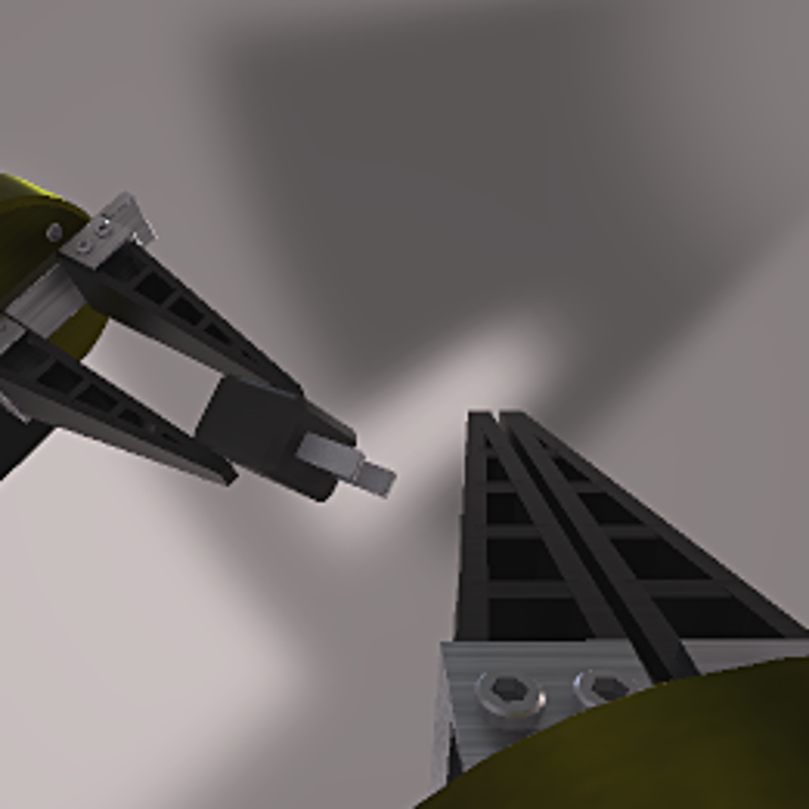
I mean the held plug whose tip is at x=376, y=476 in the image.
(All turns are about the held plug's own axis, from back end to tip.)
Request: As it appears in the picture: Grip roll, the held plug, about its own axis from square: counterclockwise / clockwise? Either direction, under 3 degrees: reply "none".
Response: Counterclockwise
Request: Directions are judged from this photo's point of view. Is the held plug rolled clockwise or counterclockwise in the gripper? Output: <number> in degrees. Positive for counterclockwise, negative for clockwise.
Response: 20
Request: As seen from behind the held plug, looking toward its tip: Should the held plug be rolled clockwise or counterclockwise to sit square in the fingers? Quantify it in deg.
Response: 20 degrees counterclockwise
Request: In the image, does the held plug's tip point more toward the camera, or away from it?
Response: Toward
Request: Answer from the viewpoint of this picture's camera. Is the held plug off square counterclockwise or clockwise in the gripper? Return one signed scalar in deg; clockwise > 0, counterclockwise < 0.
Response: -20
